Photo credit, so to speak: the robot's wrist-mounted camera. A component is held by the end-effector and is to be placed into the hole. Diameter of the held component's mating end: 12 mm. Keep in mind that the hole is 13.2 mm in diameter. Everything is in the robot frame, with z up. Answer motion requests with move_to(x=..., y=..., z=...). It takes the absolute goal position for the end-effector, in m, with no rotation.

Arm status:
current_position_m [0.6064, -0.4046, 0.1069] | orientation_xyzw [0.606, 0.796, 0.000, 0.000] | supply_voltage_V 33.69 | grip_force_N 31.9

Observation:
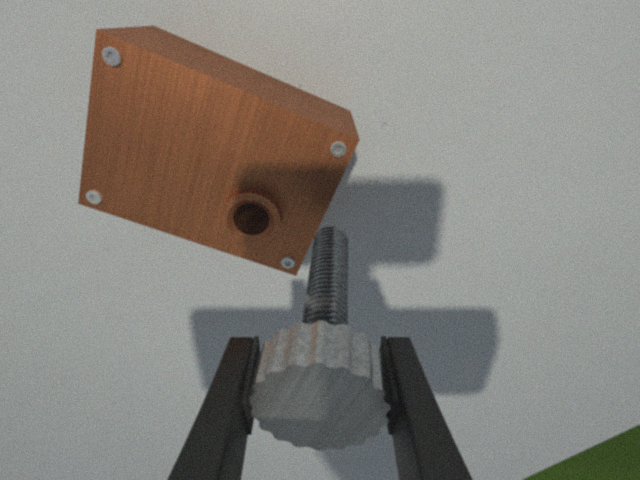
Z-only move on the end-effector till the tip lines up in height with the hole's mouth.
move_to(x=0.6064, y=-0.4046, z=0.0976)
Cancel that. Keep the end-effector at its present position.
move_to(x=0.6064, y=-0.4046, z=0.1069)
